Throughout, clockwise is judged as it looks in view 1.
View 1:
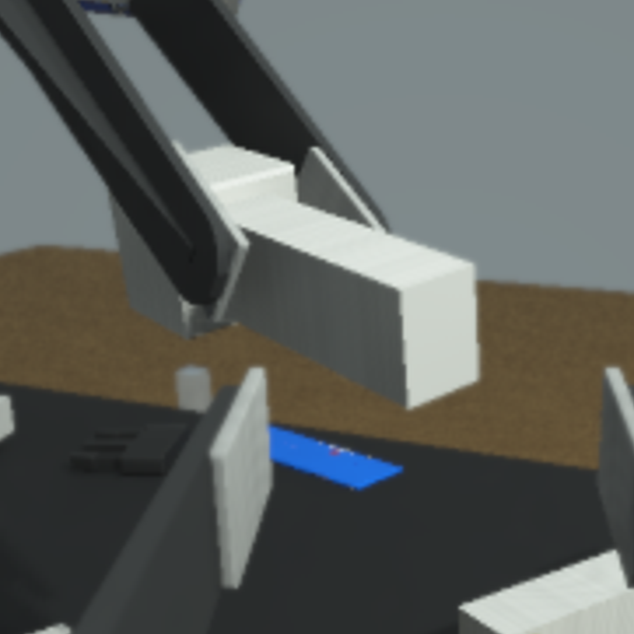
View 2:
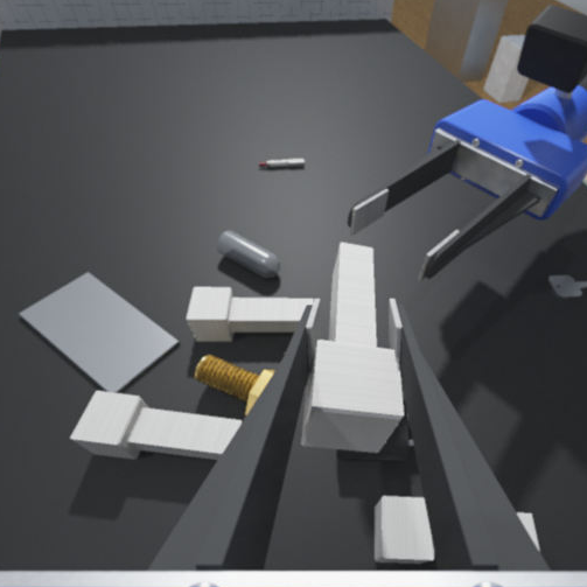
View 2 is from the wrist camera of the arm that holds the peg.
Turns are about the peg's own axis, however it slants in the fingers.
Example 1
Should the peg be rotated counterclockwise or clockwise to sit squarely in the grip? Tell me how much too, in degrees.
Clockwise, 13°
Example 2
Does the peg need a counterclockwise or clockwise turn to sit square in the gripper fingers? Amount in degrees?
Clockwise, 13°
